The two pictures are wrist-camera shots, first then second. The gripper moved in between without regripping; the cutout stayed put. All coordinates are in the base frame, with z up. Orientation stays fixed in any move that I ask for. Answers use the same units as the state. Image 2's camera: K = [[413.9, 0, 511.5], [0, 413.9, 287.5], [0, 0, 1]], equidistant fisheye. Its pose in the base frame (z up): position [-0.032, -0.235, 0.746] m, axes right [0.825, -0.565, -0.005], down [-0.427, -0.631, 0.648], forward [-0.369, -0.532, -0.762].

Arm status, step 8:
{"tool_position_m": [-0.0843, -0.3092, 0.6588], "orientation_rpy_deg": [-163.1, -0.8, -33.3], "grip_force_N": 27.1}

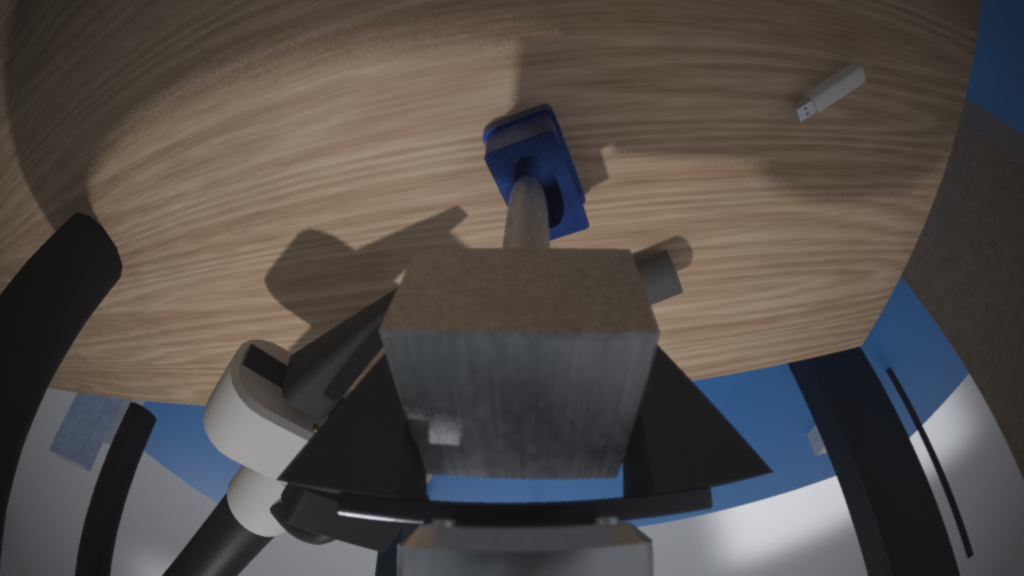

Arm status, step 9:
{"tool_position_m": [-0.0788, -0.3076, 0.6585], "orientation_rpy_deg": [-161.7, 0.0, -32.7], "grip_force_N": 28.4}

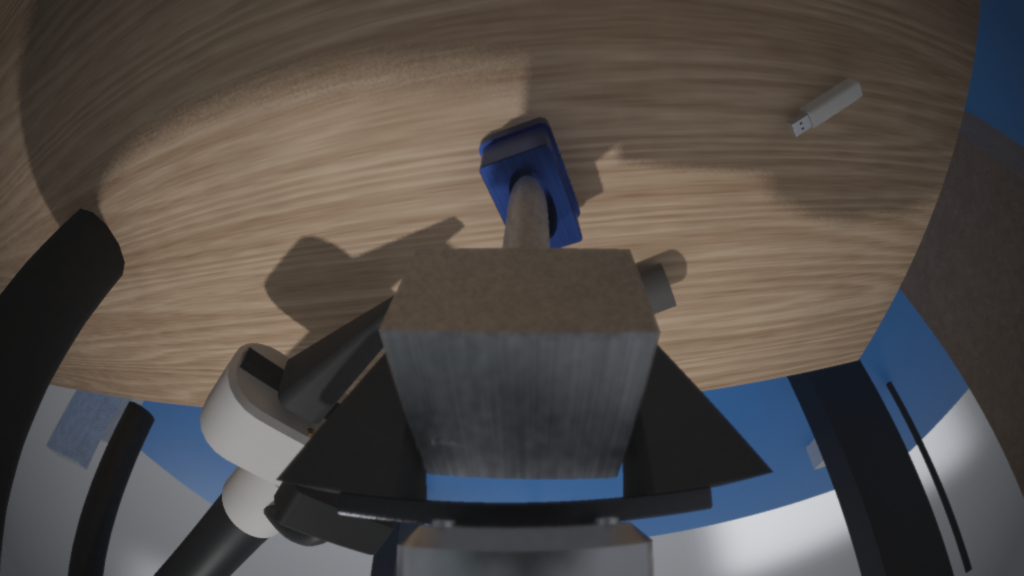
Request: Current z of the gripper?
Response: 0.6585

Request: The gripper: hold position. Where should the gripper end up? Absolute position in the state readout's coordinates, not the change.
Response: [-0.0788, -0.3076, 0.6585]

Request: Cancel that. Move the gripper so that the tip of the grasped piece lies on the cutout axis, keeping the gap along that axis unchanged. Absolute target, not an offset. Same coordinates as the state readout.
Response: [-0.0759, -0.3086, 0.6585]

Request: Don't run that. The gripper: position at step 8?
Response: [-0.0843, -0.3092, 0.6588]
